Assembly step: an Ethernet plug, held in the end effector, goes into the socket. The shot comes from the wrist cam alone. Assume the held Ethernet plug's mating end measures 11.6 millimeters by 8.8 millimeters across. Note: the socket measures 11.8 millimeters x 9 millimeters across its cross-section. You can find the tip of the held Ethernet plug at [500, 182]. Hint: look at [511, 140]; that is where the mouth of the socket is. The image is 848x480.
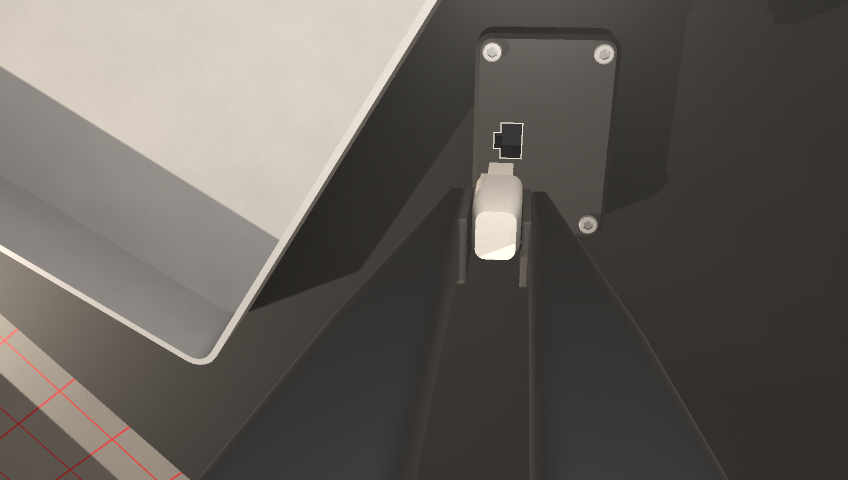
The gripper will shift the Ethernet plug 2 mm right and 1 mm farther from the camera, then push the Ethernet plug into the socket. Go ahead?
Yes. It's already straight, so go ahead.
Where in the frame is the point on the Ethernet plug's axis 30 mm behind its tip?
[496, 223]
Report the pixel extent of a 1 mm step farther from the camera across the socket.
2.9
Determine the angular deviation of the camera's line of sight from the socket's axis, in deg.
16 deg
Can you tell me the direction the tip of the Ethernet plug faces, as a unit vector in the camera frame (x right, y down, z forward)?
[0.13, -0.40, 0.91]
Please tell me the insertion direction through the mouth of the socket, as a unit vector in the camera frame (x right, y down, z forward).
[0.13, -0.40, 0.91]
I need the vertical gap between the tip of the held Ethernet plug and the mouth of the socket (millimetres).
45 mm
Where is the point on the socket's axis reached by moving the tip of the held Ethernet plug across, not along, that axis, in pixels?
[508, 185]
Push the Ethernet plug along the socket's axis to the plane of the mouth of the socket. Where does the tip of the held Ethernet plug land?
[504, 137]
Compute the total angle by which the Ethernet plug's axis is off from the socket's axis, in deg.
0 deg
